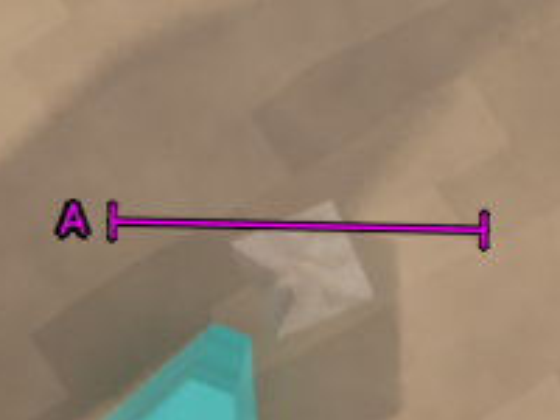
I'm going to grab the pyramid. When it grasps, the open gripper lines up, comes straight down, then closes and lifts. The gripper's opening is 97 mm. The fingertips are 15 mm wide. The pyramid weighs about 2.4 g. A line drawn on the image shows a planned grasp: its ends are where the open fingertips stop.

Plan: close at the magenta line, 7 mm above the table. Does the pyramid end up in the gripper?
No
